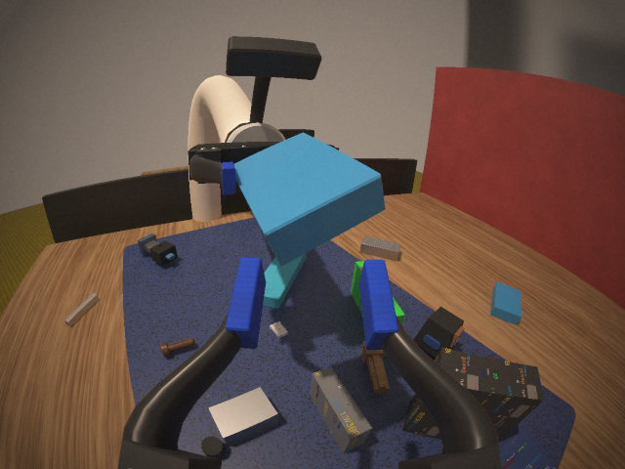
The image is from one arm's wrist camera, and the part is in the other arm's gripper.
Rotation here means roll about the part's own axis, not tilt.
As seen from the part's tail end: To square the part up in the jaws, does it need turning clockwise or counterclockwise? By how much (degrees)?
Counterclockwise, 23 deg
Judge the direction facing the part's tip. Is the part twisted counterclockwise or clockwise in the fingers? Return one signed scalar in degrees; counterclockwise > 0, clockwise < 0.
23
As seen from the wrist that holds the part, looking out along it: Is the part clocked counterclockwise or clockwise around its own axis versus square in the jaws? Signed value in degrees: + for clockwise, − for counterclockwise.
23
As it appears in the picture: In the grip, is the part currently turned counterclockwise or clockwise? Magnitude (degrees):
Counterclockwise, 23 deg
